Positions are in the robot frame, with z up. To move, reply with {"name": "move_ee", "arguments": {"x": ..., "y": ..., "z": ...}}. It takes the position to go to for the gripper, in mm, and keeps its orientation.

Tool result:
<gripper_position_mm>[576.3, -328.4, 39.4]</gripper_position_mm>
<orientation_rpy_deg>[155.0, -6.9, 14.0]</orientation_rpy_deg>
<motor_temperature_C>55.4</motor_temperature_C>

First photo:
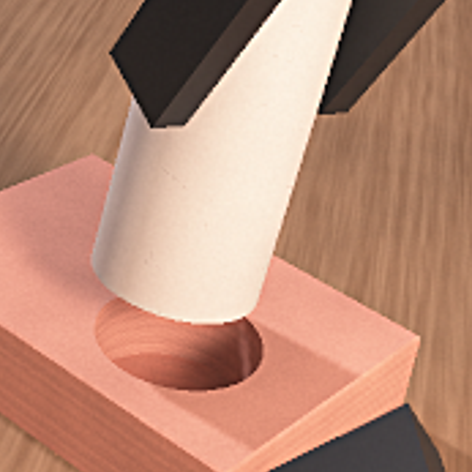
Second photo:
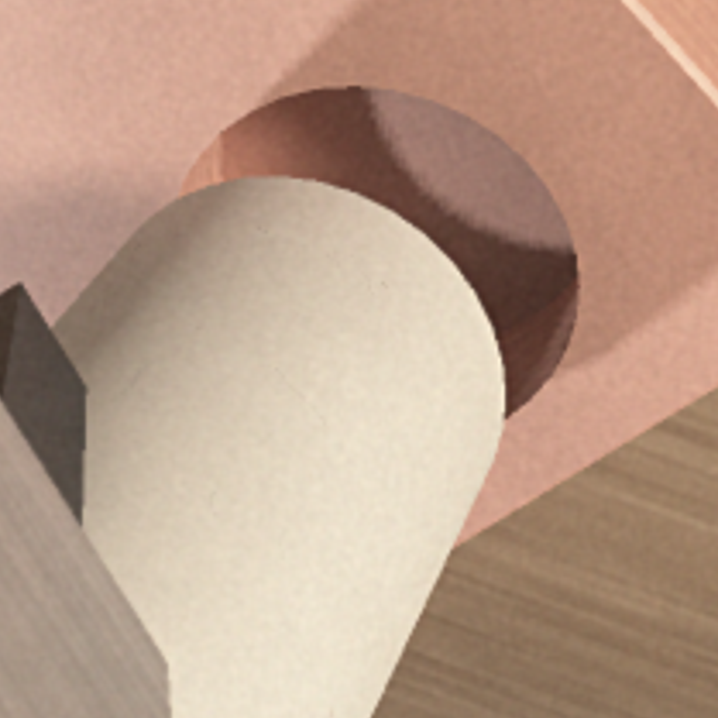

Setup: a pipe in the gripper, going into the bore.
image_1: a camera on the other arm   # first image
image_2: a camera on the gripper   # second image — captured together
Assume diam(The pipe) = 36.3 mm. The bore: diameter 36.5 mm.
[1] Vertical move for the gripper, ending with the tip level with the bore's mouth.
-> {"name": "move_ee", "arguments": {"x": 576.3, "y": -328.4, "z": 26.5}}
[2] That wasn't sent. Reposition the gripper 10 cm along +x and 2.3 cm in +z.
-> {"name": "move_ee", "arguments": {"x": 676.3, "y": -328.4, "z": 62.4}}
